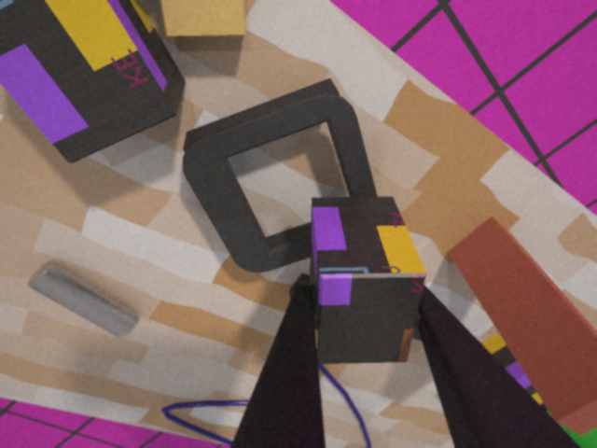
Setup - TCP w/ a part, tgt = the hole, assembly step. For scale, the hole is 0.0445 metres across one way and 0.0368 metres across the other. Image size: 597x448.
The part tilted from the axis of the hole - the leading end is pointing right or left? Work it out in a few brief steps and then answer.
Leading end at [348, 238]
30 mm back along its center line: [360, 291]
If it were straight, that would be at [368, 294]
The difference has a component of 7.2 px left
At about 3.09 px/mm, that's 7.2 / 3.09 = 2.3 mm
Its rear end leans asin(2.3 / 30) = 4° that way, so its leading end points right
So: right
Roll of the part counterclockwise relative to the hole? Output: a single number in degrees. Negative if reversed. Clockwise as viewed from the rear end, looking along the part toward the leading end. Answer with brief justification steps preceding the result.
Across its leading end, its midline runs from [312, 238] to [384, 237]
Matched to the hole, that would run from [314, 248] to [383, 227]
So it's rolled about 19° clockwise
So: -19
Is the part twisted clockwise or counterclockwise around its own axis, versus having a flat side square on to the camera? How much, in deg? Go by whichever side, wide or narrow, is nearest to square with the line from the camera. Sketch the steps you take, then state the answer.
Across its leading end, its midline runs from [312, 238] to [384, 237]
Square to the camera, that would run from [313, 245] to [384, 230]
So it's rolled about 14° clockwise
So: clockwise, 14°
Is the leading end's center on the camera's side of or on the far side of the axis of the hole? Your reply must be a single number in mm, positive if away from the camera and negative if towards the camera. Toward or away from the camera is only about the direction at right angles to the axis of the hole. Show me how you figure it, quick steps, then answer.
Leading end at [348, 238], hole at [296, 193]
Gap along the axis ≈ 8.7 mm
Pushed straight in, it lands at [343, 224]
Its miss has a component of 43.7 px away from the camera
Scale that way ≈ 2.11 px/mm
Offset = 43.7 / 2.11 = 20.7 mm
So: +20.7
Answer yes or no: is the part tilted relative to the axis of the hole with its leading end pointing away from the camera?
yes
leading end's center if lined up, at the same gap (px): [299, 206]
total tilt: 6°
